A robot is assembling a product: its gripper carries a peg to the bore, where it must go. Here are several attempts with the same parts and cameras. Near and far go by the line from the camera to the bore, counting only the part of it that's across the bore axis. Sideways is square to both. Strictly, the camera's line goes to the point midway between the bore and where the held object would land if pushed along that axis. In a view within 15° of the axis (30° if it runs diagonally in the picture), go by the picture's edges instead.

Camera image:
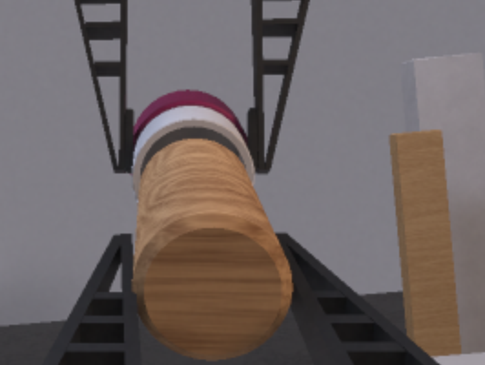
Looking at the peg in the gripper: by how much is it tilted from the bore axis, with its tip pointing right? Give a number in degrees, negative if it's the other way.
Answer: 0
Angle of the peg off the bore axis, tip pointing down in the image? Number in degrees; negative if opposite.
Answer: 0
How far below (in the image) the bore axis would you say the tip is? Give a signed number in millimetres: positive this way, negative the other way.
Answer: -0.1
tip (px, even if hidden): [193, 190]
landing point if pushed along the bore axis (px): [191, 177]

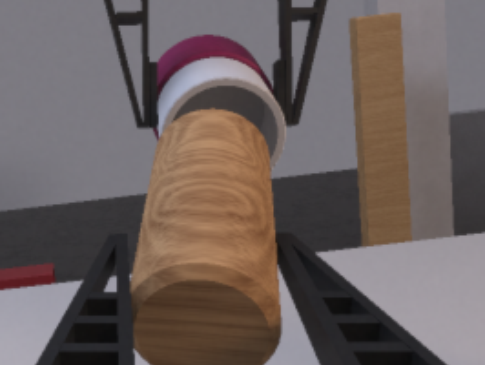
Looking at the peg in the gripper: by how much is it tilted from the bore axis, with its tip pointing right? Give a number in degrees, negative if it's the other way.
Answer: 10
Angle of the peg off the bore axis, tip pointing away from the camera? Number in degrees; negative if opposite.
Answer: -4
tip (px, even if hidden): [211, 156]
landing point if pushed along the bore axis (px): [205, 137]

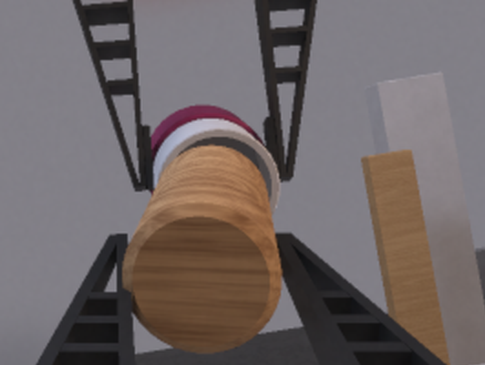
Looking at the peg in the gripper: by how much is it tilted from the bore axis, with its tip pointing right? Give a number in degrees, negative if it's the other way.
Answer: 8
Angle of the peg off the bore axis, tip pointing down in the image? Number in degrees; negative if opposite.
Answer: 0
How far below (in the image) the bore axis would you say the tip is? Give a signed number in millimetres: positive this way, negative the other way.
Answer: 0.0
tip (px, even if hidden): [211, 198]
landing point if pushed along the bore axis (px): [206, 189]

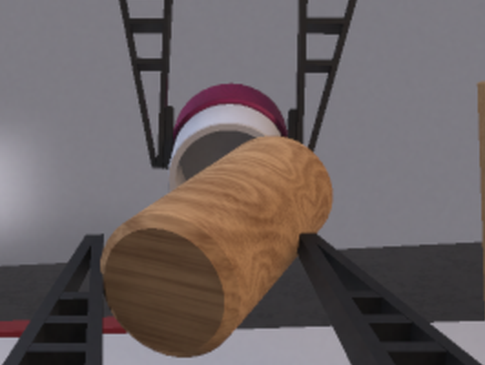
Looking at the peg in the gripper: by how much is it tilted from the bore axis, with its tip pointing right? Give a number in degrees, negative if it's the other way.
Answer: 20
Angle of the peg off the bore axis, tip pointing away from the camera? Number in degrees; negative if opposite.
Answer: 3
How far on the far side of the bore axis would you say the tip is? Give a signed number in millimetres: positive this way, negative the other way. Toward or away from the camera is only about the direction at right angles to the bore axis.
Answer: -3.7
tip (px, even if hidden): [277, 188]
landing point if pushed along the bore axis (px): [274, 165]

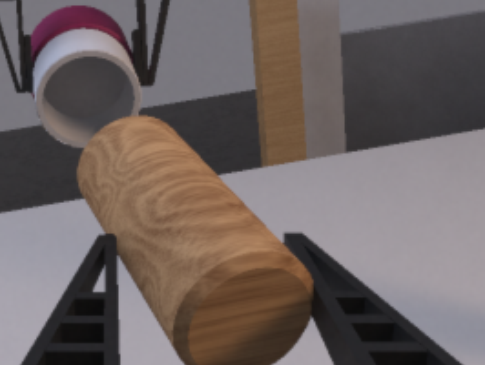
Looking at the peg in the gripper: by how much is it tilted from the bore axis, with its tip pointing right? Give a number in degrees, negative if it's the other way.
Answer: -11
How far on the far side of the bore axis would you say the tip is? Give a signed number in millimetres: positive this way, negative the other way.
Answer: -2.0
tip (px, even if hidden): [128, 164]
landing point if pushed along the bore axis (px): [105, 89]
